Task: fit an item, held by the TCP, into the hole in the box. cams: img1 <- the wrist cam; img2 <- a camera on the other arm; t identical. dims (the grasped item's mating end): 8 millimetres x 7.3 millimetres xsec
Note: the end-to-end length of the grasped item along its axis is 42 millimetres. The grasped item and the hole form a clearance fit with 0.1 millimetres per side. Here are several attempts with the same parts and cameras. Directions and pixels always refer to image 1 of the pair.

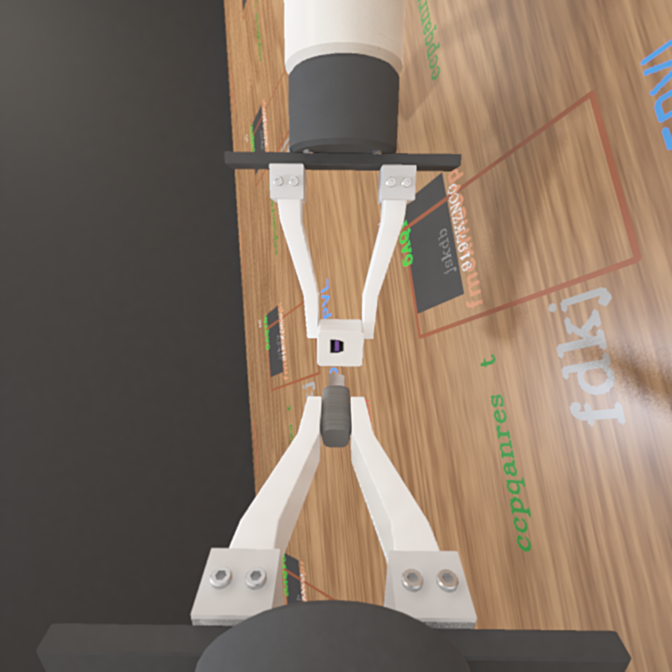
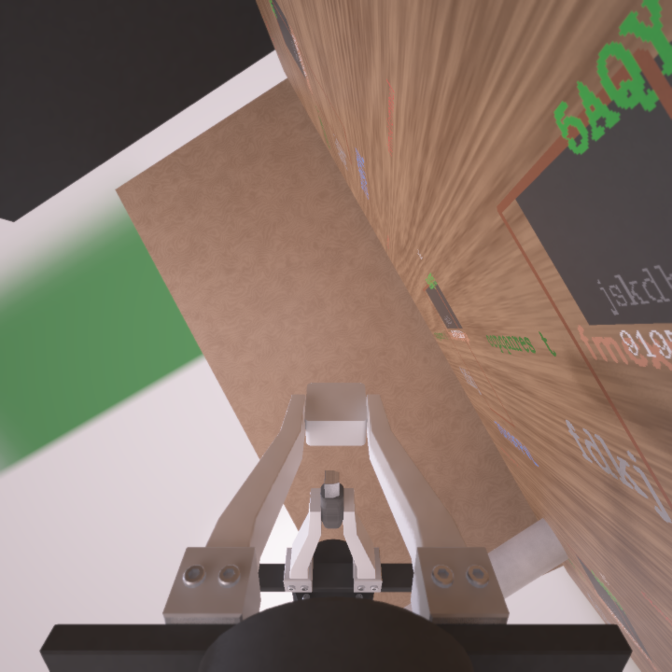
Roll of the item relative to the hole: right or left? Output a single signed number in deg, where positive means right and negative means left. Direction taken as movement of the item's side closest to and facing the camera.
0

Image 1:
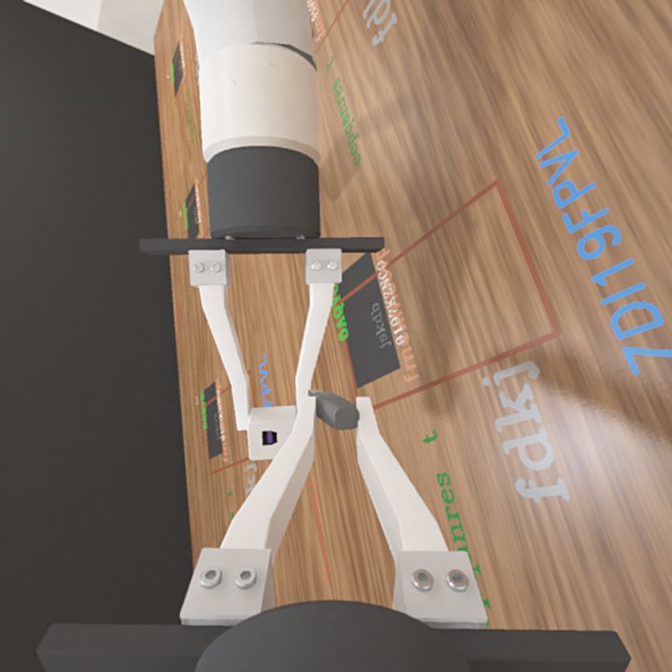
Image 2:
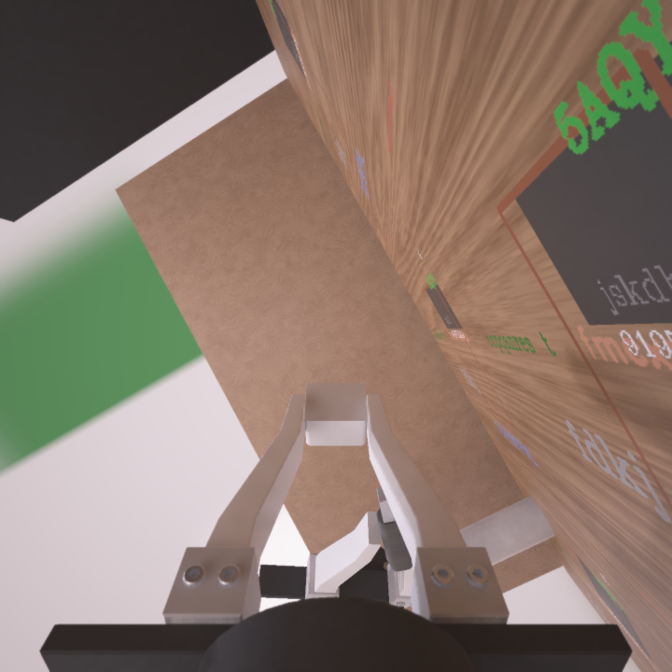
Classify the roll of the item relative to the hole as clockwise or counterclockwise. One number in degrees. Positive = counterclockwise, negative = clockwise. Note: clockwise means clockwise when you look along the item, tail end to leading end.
-4

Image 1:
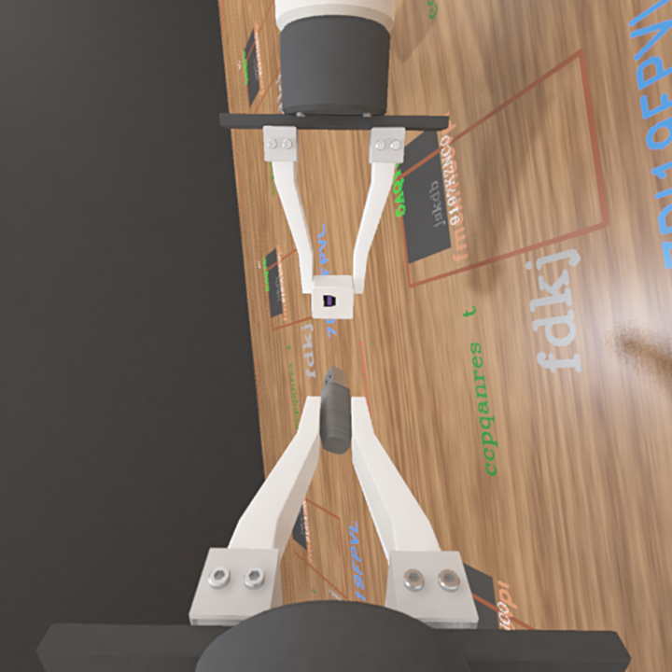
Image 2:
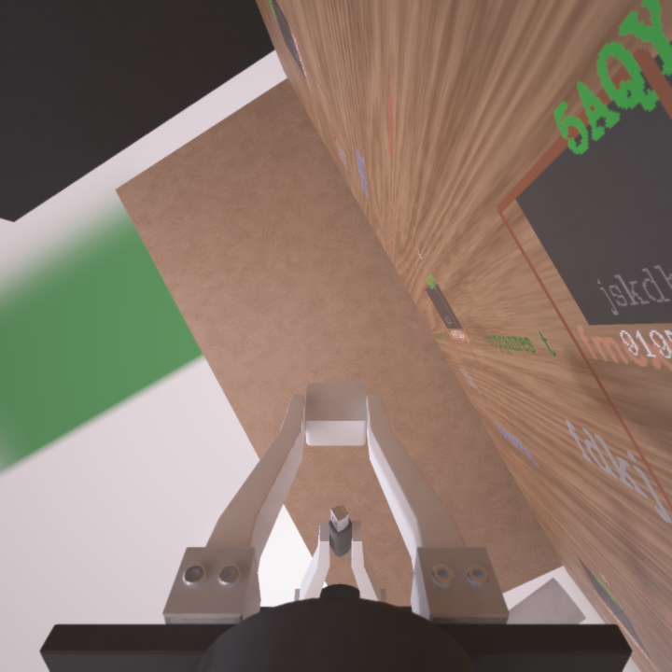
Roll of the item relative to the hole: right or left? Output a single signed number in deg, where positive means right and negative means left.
29
